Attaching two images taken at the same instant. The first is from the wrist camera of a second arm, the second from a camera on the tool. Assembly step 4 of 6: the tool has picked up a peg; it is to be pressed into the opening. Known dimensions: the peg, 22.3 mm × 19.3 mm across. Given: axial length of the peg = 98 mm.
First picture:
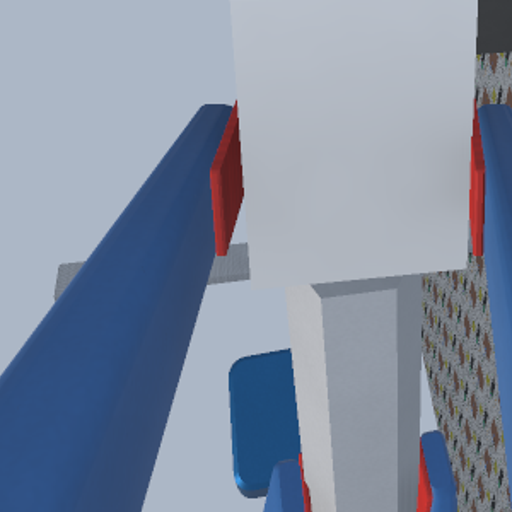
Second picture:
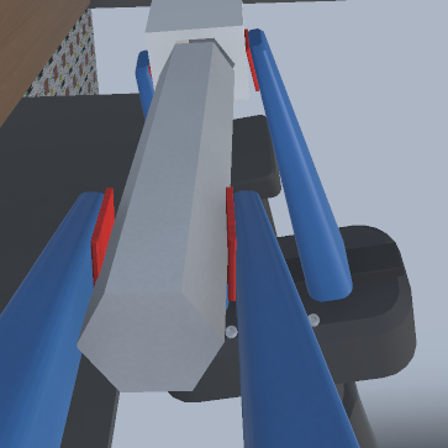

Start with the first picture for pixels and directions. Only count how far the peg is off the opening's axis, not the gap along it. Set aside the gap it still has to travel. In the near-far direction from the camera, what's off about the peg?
It's too far from the camera.
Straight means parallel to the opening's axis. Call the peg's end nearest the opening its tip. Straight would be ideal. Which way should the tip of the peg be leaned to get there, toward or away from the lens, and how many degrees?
Away from the lens, 8°
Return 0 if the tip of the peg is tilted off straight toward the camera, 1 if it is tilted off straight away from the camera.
0
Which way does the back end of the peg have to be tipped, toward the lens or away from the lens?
Toward the lens
